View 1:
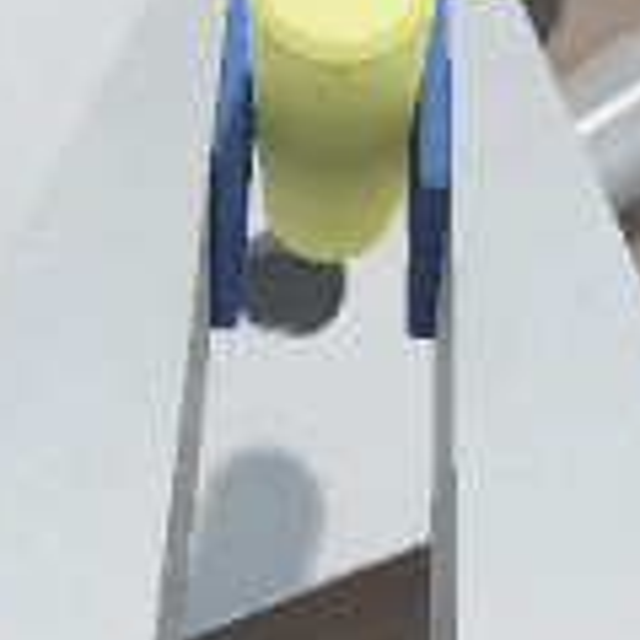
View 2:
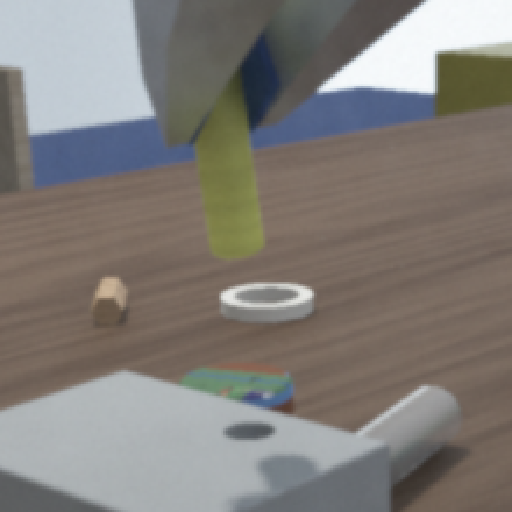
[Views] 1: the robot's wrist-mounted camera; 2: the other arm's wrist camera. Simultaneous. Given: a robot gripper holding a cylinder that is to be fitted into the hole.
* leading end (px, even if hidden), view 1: (329, 197)
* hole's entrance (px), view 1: (289, 280)
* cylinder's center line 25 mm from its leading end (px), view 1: (333, 128)
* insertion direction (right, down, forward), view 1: [-0.16, 0.28, 0.95]
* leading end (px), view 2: (238, 252)
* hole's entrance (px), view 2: (249, 431)
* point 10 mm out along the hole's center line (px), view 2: (247, 388)
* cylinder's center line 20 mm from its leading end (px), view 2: (224, 159)
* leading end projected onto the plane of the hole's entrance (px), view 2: (246, 431)
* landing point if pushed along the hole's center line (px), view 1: (283, 278)
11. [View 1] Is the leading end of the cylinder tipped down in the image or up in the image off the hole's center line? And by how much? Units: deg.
0°
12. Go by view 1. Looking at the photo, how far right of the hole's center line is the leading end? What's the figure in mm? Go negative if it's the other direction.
-0.7
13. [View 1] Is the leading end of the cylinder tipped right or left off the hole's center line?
right
